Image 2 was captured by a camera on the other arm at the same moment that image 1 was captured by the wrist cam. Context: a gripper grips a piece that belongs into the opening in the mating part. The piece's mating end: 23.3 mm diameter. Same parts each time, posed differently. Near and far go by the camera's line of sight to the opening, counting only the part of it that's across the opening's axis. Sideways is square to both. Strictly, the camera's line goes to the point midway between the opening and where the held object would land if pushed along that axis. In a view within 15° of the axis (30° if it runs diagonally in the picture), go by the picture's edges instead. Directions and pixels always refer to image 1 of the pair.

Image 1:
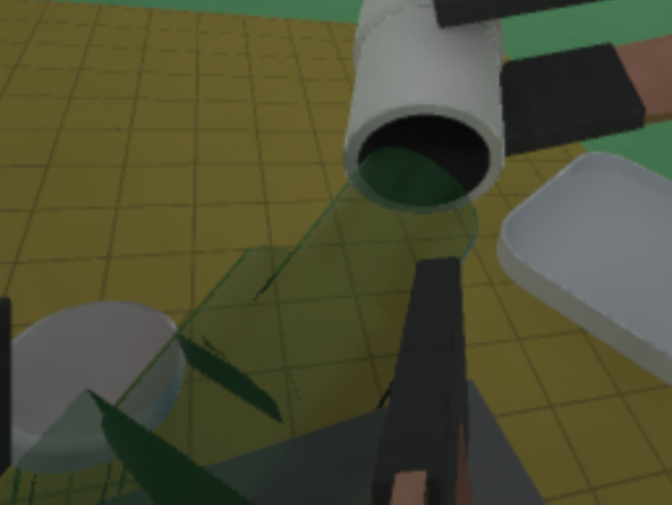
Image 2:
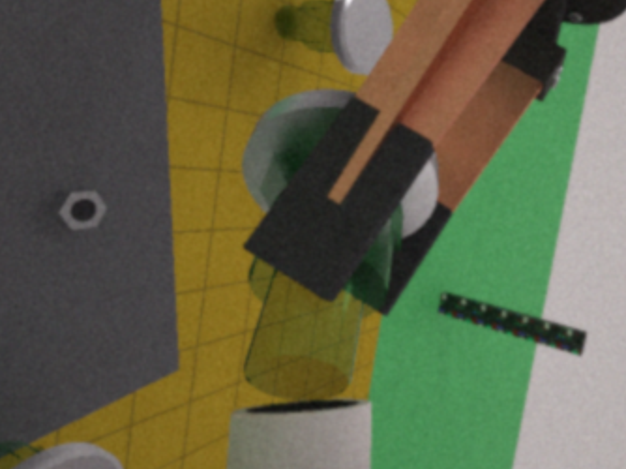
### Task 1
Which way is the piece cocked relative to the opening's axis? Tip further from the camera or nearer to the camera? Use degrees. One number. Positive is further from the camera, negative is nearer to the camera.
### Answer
-4
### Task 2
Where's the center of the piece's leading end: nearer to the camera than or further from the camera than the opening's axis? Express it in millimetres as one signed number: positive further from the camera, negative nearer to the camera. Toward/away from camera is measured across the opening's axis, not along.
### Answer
+2
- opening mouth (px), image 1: (424, 162)

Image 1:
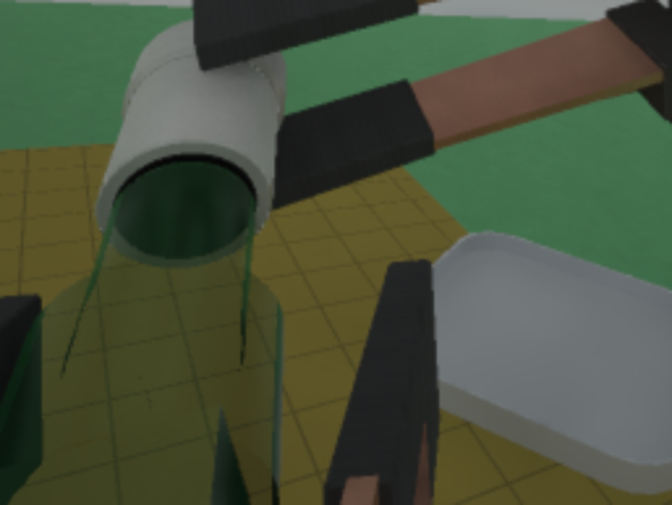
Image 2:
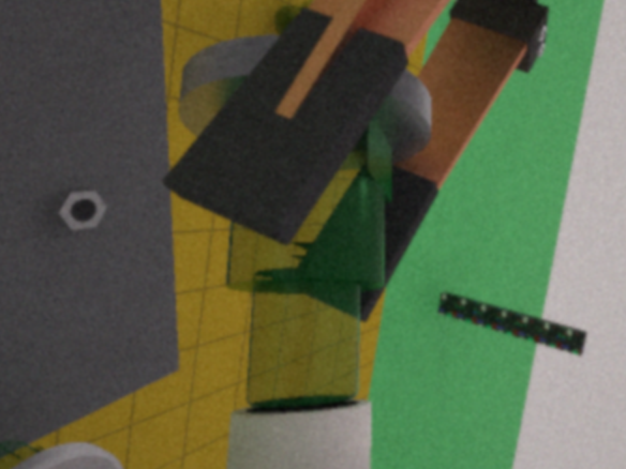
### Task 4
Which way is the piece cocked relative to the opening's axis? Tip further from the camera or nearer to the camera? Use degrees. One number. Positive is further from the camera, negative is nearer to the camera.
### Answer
0
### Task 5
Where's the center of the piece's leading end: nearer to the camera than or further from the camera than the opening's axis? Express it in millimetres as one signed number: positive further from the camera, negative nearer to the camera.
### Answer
0
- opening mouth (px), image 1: (186, 207)

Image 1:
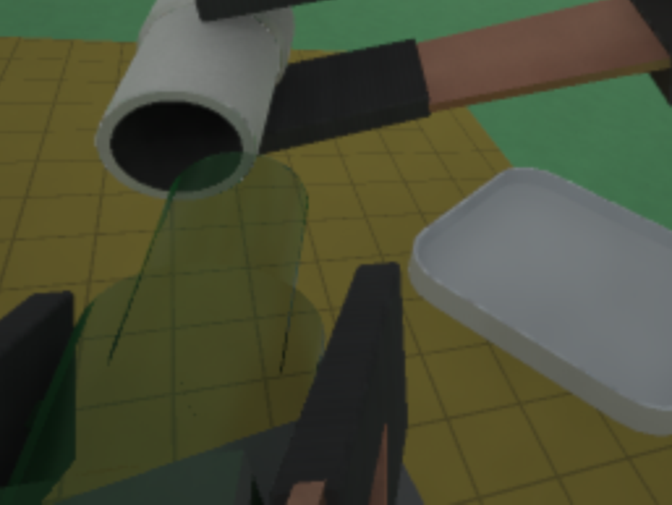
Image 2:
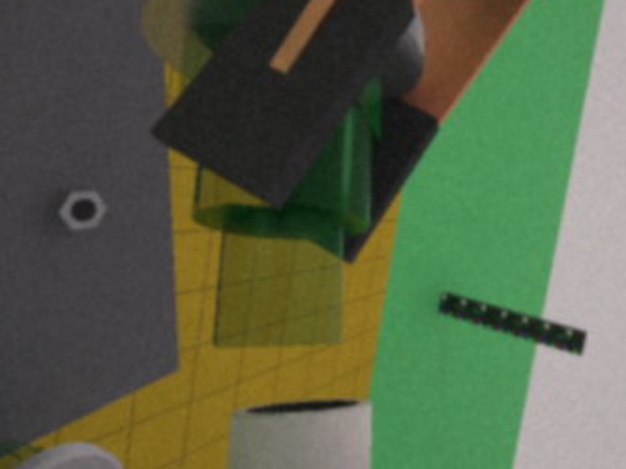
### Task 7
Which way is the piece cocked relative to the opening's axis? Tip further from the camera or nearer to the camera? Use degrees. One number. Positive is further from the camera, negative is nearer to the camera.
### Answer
0
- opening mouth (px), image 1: (177, 148)

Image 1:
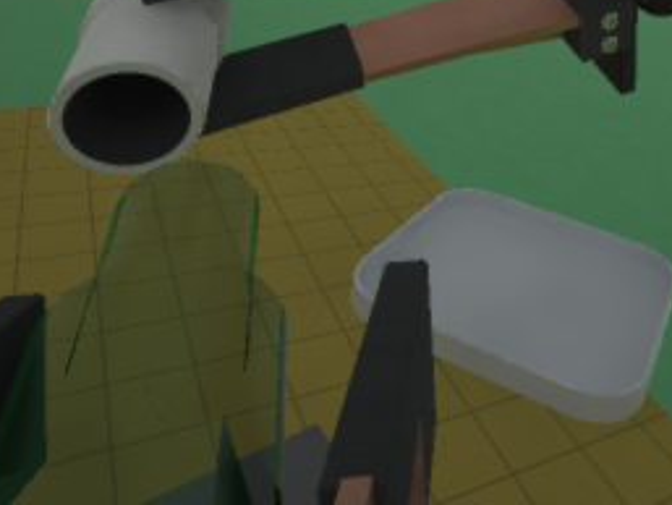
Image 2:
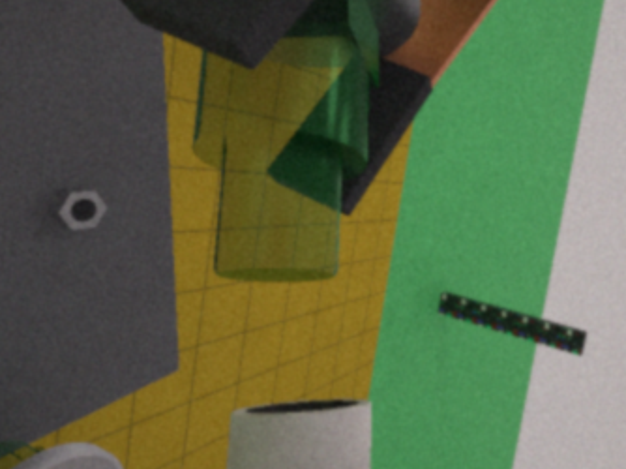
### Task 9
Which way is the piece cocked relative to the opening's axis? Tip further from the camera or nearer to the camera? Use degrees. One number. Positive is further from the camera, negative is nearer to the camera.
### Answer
0
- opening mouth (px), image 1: (128, 120)

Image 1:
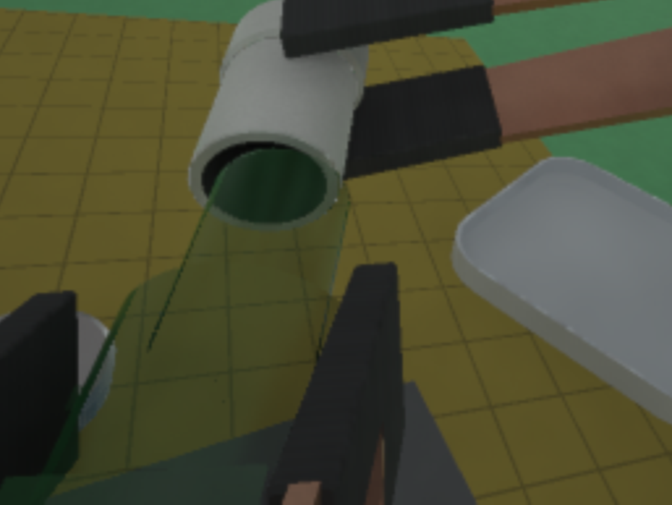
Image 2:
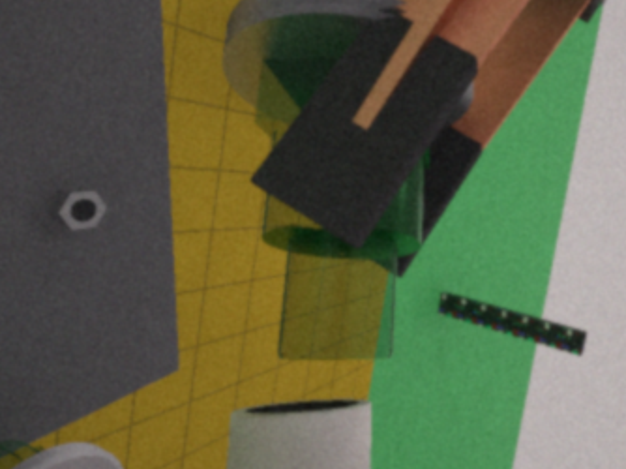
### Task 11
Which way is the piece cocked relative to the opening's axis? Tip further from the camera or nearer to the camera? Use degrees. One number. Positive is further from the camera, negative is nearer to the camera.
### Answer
+1
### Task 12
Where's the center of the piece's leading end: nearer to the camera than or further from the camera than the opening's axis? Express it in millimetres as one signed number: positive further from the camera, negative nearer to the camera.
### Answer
-11
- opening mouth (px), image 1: (265, 184)

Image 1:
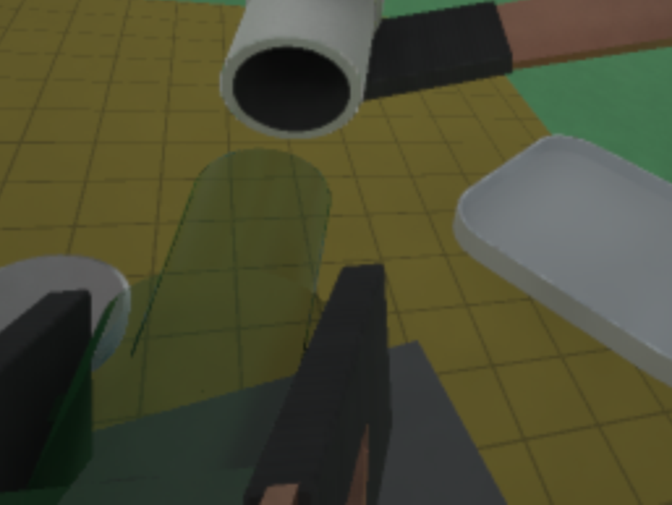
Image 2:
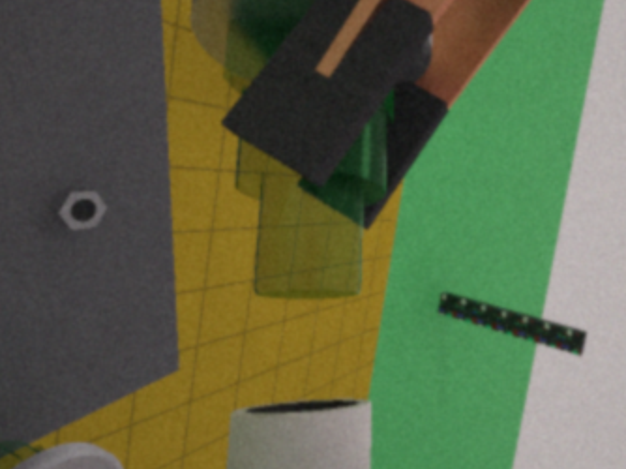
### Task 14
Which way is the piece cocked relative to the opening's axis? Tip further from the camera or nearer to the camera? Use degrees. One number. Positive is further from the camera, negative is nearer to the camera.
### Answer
0
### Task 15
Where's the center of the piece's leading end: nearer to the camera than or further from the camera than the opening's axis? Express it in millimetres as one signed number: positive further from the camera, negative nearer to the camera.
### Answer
0
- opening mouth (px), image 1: (292, 90)
